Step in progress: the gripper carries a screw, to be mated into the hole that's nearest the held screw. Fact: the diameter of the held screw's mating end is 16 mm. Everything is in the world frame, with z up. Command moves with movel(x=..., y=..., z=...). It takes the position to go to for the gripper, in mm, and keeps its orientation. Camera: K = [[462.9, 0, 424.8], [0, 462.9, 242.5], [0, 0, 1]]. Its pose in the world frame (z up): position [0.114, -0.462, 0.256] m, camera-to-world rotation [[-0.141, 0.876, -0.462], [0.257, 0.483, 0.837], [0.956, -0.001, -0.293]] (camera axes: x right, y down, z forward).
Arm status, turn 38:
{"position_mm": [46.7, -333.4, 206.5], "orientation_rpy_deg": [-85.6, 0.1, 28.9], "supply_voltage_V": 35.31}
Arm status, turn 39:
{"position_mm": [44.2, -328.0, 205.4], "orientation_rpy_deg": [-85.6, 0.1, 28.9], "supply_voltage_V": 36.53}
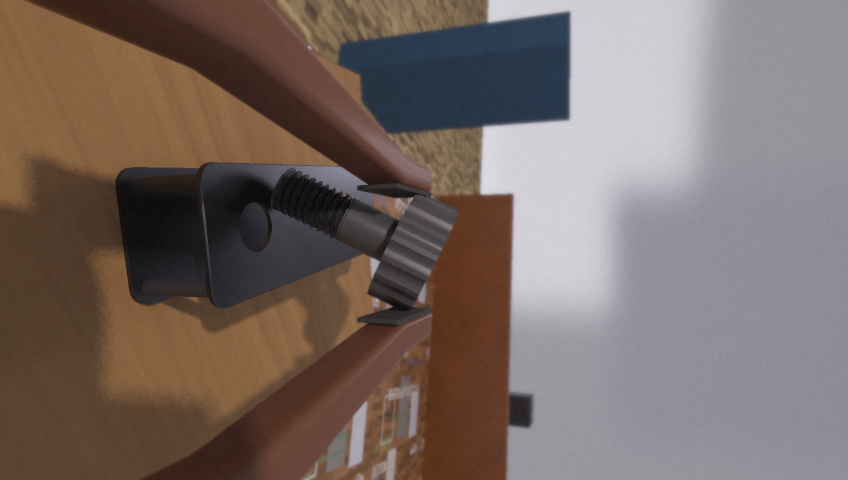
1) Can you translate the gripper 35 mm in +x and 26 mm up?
movel(x=79.2, y=-328.0, z=231.4)

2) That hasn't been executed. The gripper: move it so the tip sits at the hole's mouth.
movel(x=59.8, y=-328.5, z=201.2)
